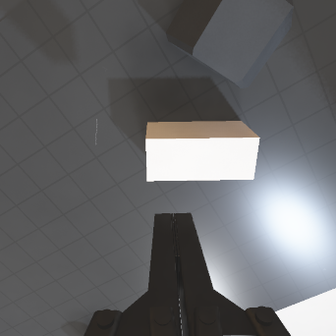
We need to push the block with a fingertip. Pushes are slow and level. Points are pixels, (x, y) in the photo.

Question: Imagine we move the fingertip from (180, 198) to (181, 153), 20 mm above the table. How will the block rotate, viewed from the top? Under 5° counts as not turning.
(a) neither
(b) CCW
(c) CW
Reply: c
